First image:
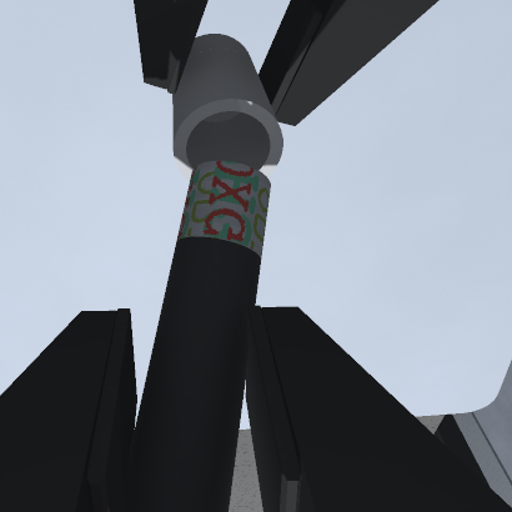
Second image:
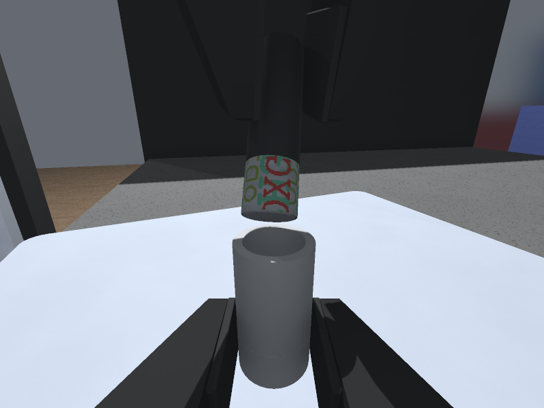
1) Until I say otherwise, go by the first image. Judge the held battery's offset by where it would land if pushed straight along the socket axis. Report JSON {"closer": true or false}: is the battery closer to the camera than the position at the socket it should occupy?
{"closer": false}

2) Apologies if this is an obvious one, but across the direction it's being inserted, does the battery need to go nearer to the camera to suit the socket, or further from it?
nearer

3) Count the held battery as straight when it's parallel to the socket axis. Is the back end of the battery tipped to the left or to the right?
left

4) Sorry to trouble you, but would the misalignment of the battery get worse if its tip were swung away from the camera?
No

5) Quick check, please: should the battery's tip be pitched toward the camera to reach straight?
No
